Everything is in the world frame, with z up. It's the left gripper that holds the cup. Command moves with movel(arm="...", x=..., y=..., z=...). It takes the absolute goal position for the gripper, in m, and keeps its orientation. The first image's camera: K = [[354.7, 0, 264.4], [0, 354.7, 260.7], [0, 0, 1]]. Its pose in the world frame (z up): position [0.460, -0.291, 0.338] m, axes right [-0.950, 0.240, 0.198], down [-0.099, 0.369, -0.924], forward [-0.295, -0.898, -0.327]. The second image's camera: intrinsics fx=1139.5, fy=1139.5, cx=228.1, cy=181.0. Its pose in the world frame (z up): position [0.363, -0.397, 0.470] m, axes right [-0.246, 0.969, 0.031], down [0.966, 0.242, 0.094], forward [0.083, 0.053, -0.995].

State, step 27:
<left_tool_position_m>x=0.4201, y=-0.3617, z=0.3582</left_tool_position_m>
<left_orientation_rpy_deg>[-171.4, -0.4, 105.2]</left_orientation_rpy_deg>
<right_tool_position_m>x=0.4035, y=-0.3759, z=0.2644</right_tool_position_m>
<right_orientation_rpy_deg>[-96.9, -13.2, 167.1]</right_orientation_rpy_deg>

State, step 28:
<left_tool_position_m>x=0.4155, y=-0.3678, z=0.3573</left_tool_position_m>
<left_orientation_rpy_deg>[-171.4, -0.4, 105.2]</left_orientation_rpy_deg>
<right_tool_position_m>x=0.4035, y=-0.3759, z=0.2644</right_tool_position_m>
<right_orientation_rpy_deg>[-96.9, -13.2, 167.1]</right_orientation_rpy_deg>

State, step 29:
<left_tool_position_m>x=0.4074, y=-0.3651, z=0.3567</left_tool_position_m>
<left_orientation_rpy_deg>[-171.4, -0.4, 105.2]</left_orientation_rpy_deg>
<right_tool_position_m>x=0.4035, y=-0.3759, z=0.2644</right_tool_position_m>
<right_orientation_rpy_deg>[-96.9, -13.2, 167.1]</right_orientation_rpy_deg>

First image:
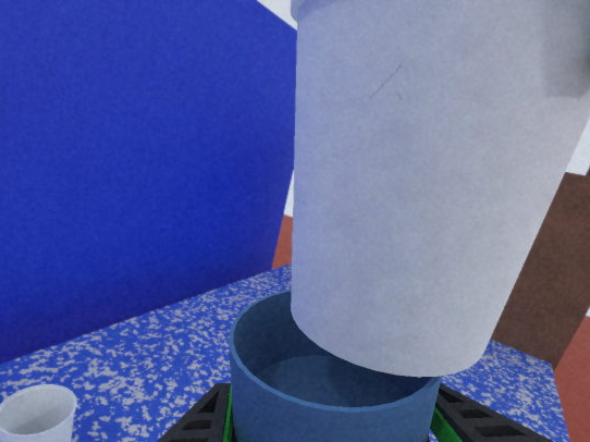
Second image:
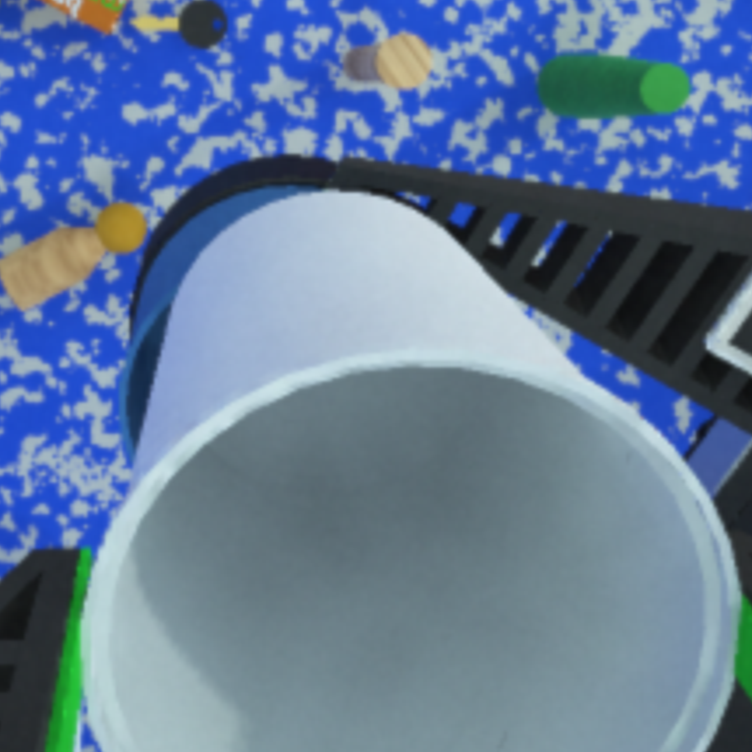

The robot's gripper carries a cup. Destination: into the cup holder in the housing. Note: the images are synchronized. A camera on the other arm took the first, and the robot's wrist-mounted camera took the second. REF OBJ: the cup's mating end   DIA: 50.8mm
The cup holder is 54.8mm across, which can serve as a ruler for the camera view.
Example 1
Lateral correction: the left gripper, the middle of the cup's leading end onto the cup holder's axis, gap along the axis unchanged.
movel(arm="left", x=0.4210, y=-0.3668, z=0.3537)
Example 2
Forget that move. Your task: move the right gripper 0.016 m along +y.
movel(arm="right", x=0.4035, y=-0.3599, z=0.2644)
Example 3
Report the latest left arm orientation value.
[-171.4, -0.4, 105.2]
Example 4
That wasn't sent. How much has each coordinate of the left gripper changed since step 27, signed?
x=-0.0127, y=-0.0034, z=-0.0015
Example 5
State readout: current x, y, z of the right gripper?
x=0.4035, y=-0.3759, z=0.2644
